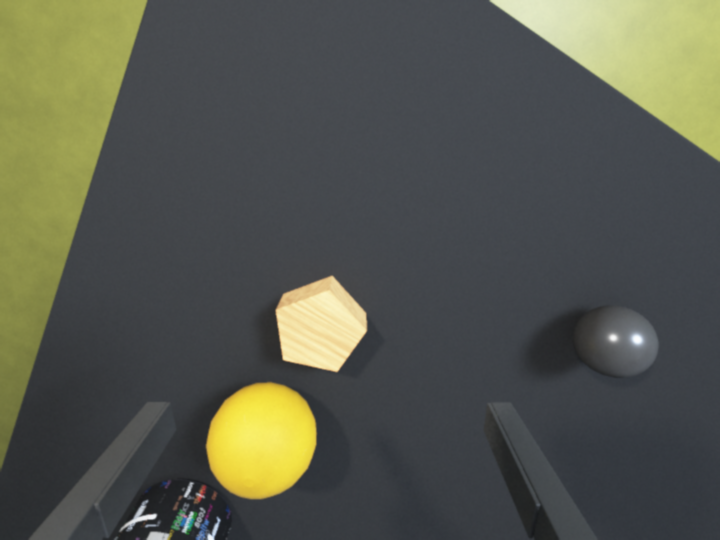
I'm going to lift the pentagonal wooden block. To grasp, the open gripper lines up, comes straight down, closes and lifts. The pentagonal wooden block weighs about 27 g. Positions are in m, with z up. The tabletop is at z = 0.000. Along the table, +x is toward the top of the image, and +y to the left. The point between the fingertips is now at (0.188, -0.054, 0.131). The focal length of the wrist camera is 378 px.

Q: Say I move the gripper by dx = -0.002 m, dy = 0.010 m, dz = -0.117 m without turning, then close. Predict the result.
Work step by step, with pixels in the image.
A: Open fingertips: (250, 280) and (406, 281)
Their height above the table: 0.014 m
Way in: clear.
The fingers overlap it by 0.009 m from their tips.
They only catch its edge, so the first finger pushes it aside.
Answer: A finger catches its edge, and pushes it aside.

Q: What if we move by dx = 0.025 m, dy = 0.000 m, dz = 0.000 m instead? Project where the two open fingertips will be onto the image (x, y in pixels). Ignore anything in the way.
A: (158, 341) and (495, 341)

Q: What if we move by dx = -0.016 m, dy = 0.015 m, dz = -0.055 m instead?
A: (203, 360) and (409, 360)

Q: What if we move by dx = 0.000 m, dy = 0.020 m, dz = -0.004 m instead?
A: (114, 405) and (414, 406)

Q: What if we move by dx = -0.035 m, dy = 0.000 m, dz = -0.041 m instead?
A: (231, 416) and (446, 416)
